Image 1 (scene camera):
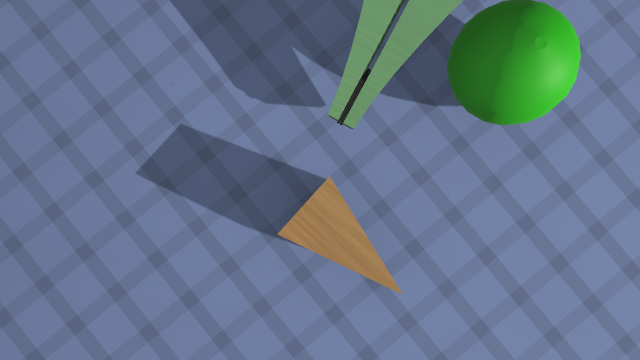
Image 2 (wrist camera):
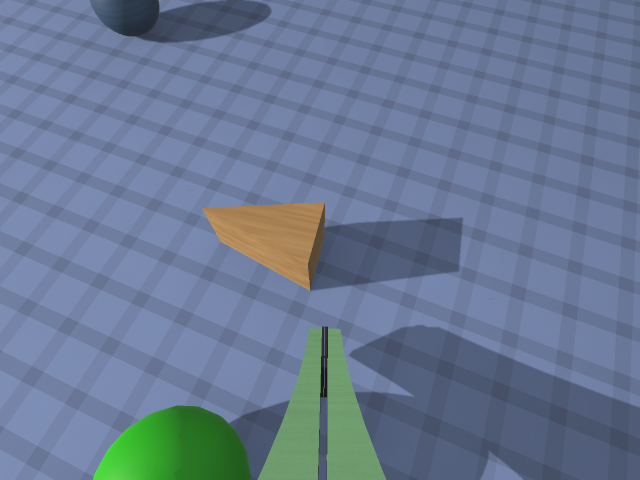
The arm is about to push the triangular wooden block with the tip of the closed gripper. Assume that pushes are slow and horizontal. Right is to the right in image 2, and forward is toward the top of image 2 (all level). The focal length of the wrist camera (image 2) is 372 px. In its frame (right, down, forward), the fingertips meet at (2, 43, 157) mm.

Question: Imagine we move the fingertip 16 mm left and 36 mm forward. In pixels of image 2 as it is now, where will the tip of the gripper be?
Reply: (289, 263)

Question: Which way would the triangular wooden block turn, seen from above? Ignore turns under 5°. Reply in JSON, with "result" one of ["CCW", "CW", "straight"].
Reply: {"result": "CCW"}

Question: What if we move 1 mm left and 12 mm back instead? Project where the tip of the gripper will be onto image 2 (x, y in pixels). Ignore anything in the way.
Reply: (321, 369)

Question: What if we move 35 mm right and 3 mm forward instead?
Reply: (407, 334)
